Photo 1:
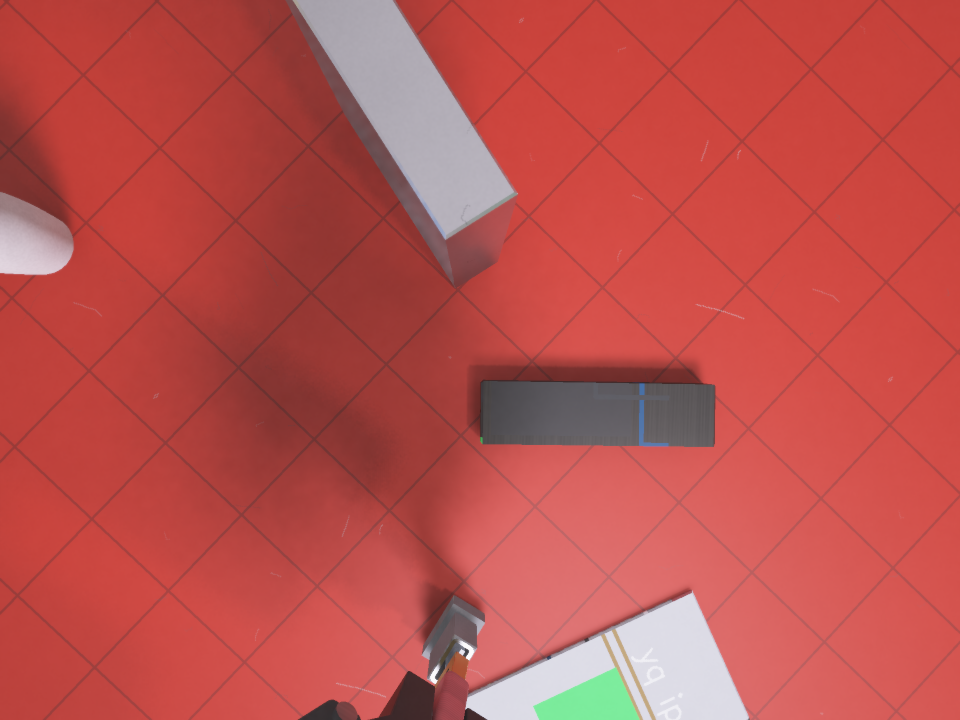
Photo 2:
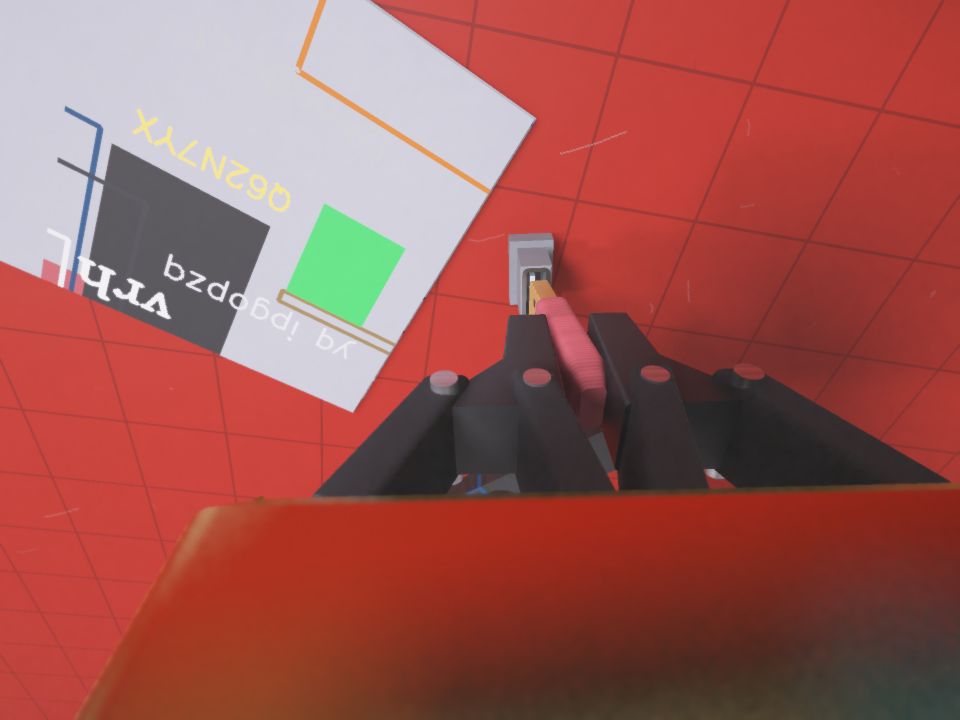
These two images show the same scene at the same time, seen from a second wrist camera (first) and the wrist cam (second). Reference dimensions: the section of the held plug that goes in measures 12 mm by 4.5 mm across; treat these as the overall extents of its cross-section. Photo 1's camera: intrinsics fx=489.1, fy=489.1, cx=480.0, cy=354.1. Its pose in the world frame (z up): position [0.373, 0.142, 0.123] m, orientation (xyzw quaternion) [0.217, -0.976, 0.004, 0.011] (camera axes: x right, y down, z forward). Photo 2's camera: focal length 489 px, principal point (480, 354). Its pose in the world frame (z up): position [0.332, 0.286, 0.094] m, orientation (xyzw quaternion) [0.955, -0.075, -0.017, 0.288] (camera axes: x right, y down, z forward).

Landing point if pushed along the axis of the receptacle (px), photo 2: (535, 294)
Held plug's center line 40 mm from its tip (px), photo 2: (586, 397)
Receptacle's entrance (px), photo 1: (452, 664)
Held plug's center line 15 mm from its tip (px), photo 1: (443, 706)
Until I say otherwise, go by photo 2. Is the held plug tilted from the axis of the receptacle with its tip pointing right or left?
Left
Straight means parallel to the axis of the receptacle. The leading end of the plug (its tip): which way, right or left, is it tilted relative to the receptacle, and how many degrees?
Left, 7°
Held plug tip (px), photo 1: (451, 672)
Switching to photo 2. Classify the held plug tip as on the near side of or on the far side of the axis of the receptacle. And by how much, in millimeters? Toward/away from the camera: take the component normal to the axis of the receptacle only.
Far side, 0.1 mm
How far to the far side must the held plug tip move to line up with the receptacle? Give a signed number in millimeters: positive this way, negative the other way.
-0.1
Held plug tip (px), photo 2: (537, 301)
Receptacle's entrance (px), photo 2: (535, 294)
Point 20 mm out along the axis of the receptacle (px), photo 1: (449, 713)
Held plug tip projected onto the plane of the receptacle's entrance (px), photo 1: (452, 663)
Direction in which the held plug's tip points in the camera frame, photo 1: [0.08, 0.07, 0.99]
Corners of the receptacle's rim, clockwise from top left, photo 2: (526, 272), (546, 271), (544, 314), (526, 315)
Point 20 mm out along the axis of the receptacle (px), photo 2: (545, 333)
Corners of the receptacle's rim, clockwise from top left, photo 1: (455, 641), (470, 650), (448, 686), (433, 678)
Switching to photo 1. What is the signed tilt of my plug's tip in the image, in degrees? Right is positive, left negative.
6°
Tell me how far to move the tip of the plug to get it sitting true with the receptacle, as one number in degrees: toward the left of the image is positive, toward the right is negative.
6°
